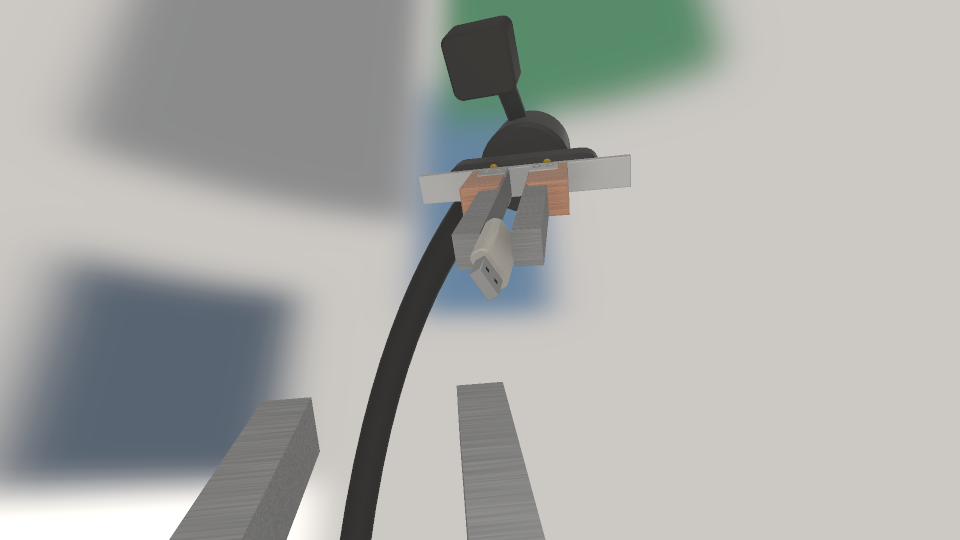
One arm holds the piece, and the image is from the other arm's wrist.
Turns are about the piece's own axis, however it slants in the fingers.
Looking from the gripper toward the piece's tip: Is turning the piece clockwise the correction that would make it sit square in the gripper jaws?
no
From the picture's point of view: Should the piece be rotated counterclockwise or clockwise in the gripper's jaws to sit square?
clockwise
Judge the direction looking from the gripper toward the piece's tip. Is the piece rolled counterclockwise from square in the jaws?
no
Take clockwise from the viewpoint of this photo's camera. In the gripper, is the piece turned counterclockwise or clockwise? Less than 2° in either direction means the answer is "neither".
counterclockwise
